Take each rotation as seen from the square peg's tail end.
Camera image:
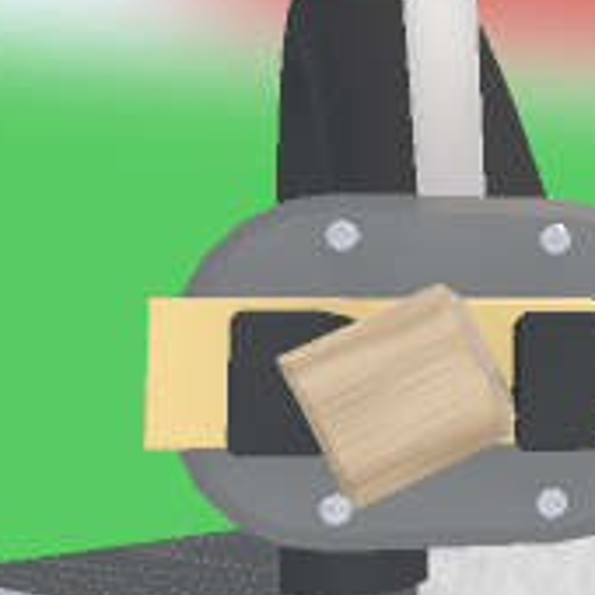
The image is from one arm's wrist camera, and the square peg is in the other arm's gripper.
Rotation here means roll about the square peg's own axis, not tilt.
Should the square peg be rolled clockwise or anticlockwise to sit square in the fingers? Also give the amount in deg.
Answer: 26° anticlockwise
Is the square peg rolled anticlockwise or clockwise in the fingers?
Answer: Clockwise
